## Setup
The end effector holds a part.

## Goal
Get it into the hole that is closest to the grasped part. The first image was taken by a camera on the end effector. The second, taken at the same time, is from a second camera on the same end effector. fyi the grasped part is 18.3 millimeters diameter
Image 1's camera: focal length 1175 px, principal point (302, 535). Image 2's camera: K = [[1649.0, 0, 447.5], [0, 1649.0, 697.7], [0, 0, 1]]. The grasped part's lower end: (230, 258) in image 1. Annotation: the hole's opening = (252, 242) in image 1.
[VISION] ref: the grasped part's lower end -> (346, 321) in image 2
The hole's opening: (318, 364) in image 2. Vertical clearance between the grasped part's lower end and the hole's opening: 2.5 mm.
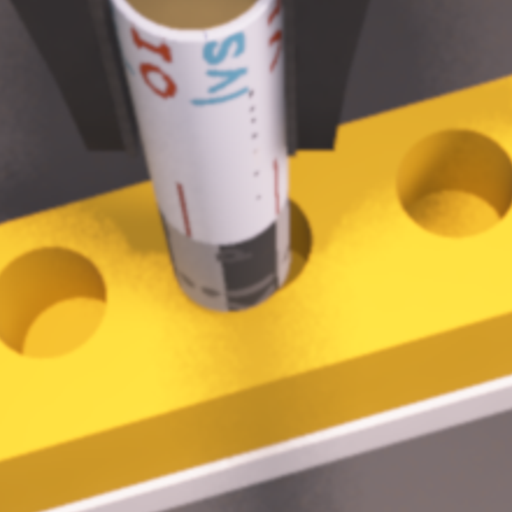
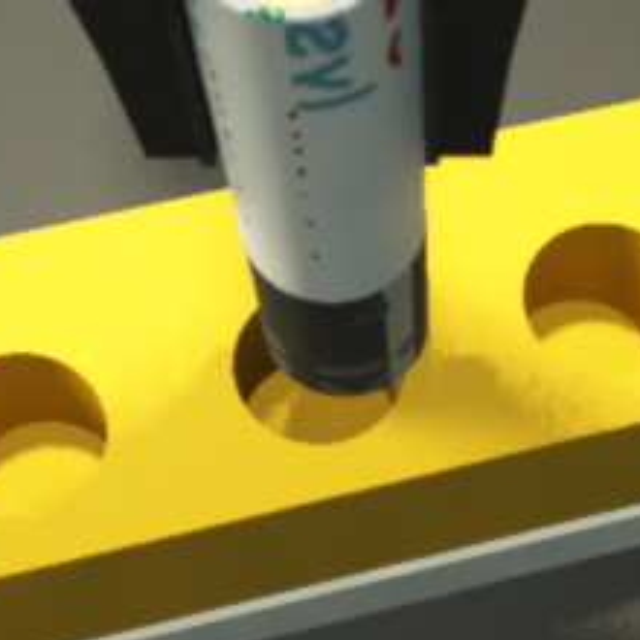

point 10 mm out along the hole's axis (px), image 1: (244, 210)
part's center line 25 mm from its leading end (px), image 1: (219, 172)
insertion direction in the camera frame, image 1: [0.07, 0.24, 0.97]
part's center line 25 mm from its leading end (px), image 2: (331, 201)
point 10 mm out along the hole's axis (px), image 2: (318, 322)
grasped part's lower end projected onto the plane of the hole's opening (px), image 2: (346, 332)
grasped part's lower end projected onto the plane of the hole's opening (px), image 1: (232, 266)
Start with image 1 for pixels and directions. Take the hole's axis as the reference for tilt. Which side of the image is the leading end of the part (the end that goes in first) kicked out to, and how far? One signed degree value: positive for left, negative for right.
4°
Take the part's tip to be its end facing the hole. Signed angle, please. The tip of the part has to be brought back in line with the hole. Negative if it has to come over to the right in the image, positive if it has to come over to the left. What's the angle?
-4°
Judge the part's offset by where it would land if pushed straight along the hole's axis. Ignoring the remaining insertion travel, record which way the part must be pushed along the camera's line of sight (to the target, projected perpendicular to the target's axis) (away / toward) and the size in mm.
Away, 3.2 mm
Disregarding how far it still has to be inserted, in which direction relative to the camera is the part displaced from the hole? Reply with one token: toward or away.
toward
